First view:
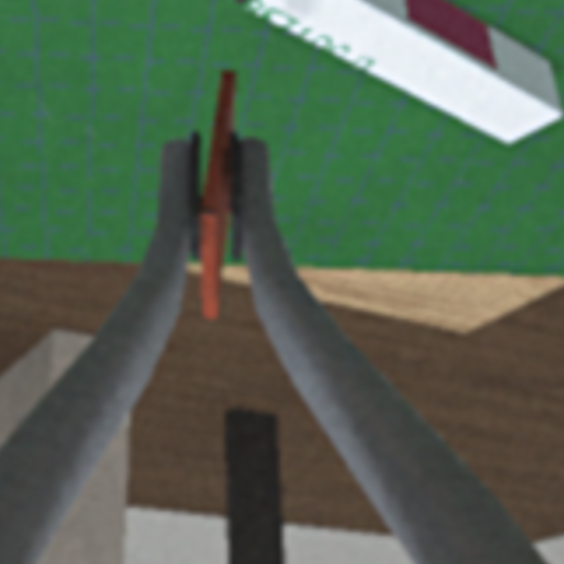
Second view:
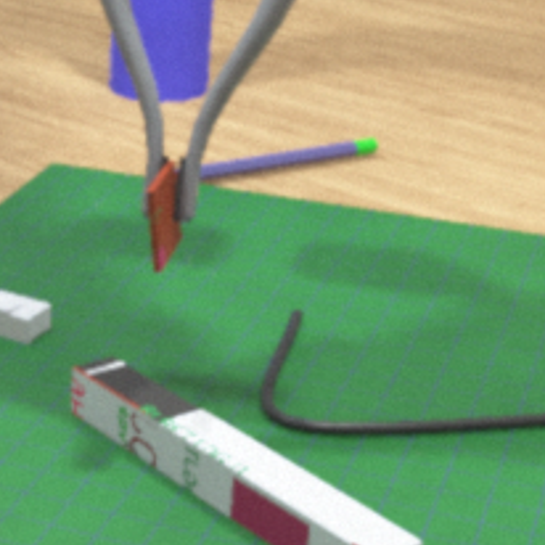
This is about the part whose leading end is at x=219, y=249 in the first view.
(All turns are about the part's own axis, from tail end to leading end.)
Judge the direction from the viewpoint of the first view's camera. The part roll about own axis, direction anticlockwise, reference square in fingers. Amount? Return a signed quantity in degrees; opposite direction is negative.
-8
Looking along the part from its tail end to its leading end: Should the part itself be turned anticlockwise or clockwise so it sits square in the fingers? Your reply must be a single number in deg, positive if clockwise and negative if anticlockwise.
-8
